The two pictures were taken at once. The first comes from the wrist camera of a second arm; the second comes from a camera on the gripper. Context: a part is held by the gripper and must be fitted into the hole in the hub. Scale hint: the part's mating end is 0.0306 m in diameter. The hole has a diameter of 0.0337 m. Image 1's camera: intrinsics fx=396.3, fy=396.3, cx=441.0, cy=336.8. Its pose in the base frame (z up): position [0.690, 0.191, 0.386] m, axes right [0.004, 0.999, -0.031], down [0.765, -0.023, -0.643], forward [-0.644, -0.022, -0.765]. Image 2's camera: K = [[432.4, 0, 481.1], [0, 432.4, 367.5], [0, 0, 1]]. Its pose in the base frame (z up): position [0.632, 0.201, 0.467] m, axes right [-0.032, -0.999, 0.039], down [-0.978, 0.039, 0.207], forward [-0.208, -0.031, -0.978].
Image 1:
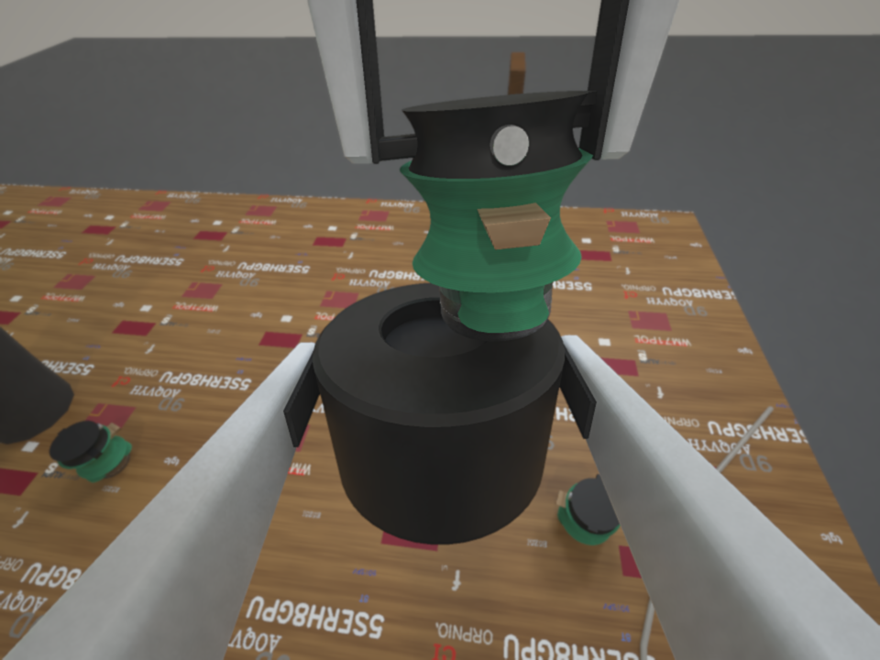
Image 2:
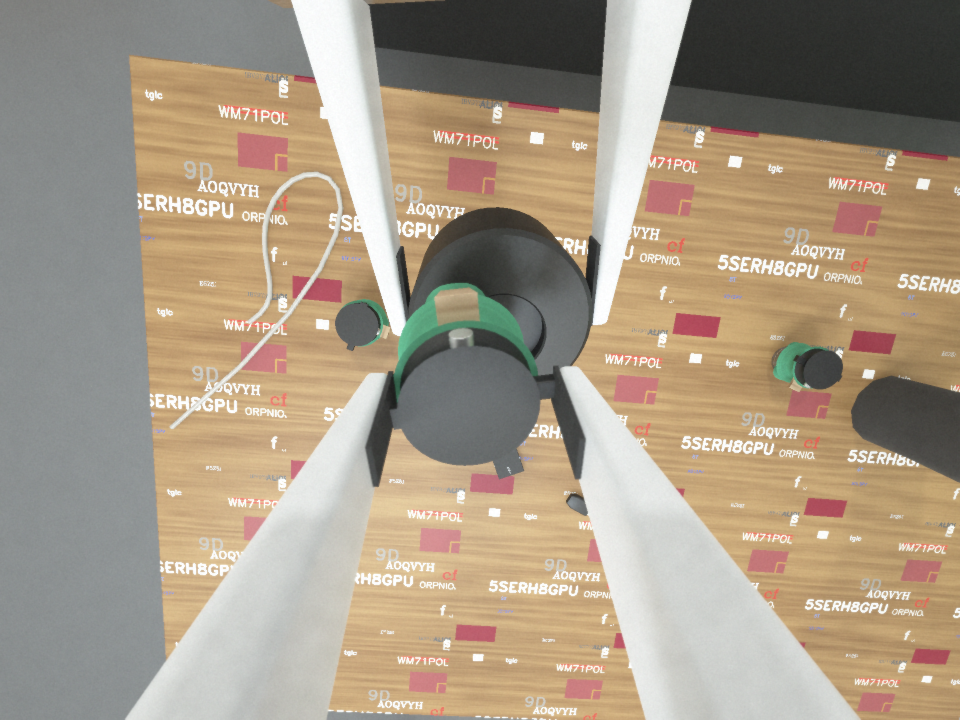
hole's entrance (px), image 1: [436, 323]
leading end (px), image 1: [495, 313]
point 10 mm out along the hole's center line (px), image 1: [435, 294]
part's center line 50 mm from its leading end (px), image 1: [492, 113]
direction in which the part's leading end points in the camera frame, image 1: [0.09, 0.84, 0.54]
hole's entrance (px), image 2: [502, 335]
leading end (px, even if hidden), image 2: [459, 332]
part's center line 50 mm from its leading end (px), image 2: [469, 405]
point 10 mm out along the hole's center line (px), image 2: [504, 346]
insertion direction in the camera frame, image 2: [-0.03, -0.48, 0.87]
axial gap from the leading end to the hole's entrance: 6.2 mm
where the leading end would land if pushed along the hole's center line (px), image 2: [459, 325]
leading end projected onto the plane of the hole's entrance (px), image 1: [494, 331]
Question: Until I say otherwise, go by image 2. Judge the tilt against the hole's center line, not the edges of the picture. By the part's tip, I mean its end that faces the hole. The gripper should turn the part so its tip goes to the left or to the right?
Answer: So the tip goes to the right.
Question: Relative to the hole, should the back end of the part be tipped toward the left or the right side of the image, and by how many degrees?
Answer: Toward the left side, 4 degrees
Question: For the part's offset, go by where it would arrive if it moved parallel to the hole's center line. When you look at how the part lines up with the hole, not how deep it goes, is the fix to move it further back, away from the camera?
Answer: Yes
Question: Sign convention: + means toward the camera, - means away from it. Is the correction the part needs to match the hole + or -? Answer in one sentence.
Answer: The correction is -.
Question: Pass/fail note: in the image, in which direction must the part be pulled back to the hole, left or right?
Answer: Right
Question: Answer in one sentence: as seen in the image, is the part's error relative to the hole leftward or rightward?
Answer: Its error is leftward.
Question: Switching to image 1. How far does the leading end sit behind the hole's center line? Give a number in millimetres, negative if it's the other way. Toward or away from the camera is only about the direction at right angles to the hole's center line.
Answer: -4.0
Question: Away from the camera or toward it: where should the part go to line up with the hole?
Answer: Away from it
